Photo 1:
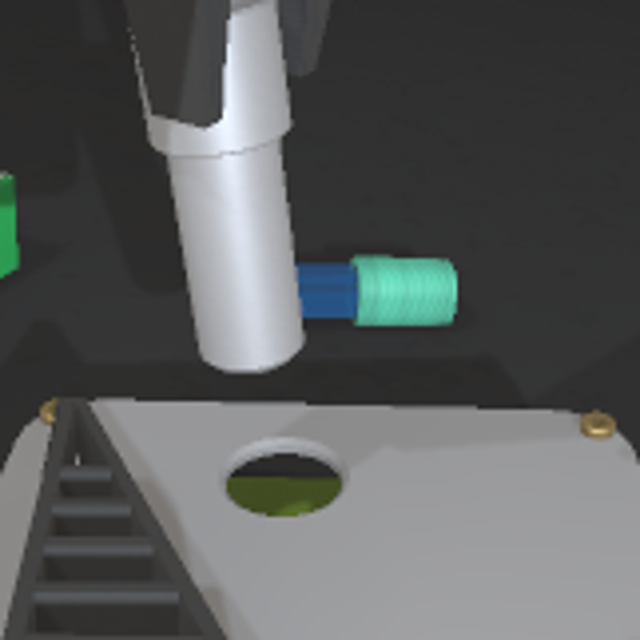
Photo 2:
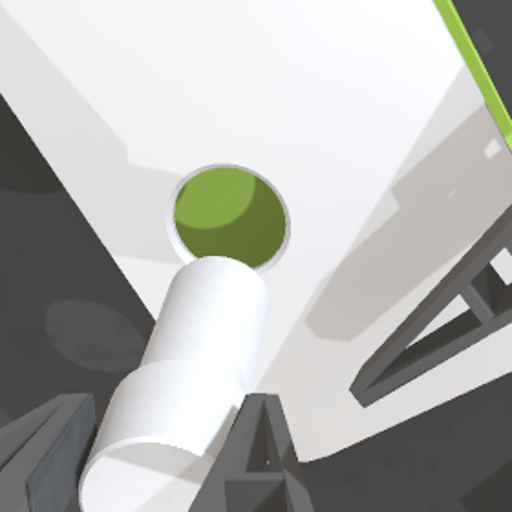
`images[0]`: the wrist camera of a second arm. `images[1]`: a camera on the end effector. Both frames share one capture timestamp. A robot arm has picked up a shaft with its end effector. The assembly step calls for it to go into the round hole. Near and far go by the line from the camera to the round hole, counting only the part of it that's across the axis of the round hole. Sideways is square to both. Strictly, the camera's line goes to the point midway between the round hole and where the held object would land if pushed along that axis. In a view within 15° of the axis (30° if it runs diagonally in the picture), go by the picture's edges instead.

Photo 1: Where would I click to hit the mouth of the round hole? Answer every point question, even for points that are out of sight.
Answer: (283, 475)
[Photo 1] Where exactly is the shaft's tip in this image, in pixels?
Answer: (253, 353)
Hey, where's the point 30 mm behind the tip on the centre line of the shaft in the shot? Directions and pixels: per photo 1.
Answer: (224, 158)
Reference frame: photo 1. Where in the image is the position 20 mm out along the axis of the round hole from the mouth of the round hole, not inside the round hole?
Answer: (281, 365)
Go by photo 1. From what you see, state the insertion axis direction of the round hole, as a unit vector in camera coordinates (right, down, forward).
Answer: [0.08, 0.83, 0.55]
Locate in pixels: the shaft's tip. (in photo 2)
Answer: (221, 296)
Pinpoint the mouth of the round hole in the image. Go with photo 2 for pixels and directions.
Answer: (228, 223)
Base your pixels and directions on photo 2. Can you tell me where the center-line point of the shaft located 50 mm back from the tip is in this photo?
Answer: (160, 497)
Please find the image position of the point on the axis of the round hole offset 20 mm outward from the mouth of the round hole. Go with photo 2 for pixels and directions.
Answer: (206, 270)
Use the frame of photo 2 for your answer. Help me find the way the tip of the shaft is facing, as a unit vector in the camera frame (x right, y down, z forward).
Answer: [-0.02, -0.54, 0.84]
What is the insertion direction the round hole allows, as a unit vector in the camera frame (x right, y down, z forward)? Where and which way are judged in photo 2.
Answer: [-0.01, -0.46, 0.89]
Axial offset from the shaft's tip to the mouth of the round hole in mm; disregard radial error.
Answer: 22.1 mm
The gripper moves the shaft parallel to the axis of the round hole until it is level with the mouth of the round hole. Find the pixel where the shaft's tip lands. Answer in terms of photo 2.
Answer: (243, 243)
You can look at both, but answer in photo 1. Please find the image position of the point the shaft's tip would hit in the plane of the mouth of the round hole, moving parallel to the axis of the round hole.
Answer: (258, 476)
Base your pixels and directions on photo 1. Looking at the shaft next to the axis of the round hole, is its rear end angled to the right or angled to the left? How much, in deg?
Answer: Left, 4.9°
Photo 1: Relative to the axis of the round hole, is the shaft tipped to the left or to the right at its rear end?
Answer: Left
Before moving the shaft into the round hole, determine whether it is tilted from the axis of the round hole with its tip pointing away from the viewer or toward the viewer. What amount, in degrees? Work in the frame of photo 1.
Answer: Toward, 2.4°
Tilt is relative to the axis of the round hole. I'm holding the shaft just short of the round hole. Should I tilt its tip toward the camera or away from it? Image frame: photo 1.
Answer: Away from the camera.
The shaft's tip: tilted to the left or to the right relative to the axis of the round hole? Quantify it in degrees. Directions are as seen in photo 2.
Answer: Left, 3.0°
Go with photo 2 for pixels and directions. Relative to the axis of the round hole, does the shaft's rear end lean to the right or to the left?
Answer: Right
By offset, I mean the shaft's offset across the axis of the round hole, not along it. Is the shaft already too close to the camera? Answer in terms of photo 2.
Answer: No
